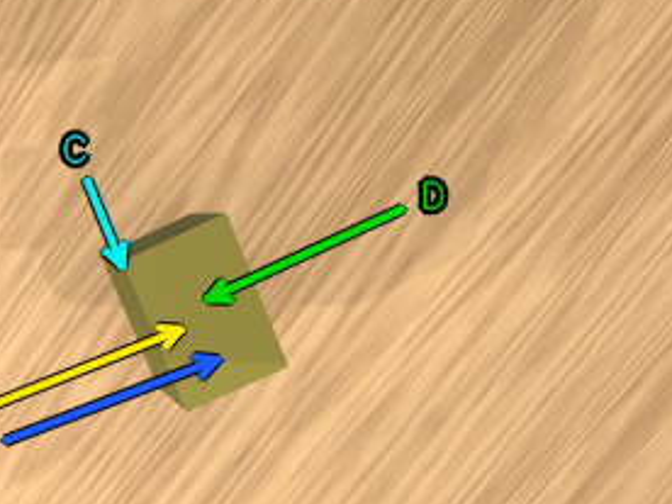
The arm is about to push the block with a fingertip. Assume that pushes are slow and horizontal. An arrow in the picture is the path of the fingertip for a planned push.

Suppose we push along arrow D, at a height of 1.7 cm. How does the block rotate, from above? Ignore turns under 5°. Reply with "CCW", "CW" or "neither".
neither

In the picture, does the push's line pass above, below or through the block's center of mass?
Through it

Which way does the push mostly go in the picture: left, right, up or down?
left

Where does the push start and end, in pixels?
From (401, 209) to (208, 298)
